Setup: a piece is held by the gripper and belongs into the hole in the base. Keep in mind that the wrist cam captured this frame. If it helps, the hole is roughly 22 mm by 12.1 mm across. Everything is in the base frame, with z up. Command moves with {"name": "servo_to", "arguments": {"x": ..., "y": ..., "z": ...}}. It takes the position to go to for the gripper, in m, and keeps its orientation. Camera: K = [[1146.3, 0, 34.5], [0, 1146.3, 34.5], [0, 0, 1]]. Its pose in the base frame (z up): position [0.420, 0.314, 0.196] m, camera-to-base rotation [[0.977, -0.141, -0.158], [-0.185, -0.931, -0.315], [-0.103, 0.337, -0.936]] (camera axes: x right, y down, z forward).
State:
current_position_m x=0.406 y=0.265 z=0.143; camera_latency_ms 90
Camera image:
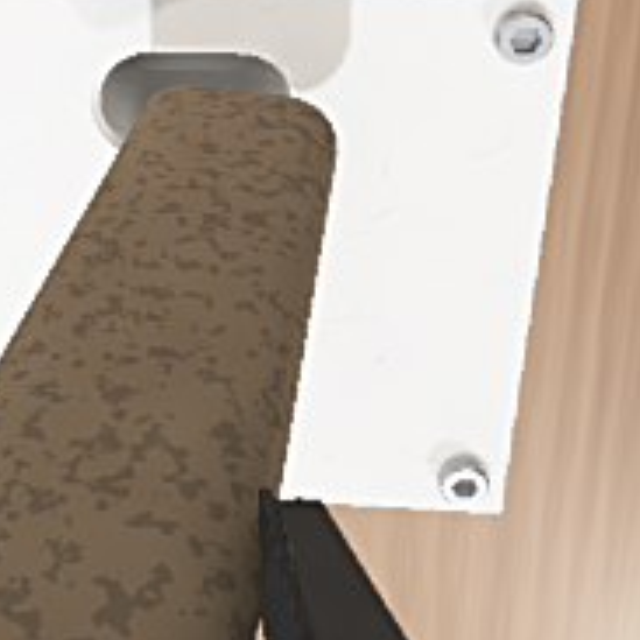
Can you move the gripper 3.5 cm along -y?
{"name": "servo_to", "arguments": {"x": 0.406, "y": 0.230, "z": 0.143}}
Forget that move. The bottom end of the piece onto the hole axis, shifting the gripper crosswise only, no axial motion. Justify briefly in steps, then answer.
Now at x=0.406 y=0.265 z=0.143
Move by x=-0.004 y=0.001 z=0.000
x: 0.406 - 0.004 = 0.402
y: 0.265 + 0.001 = 0.266
z: 0.143 + 0.000 = 0.143
Answer: {"name": "servo_to", "arguments": {"x": 0.402, "y": 0.266, "z": 0.143}}
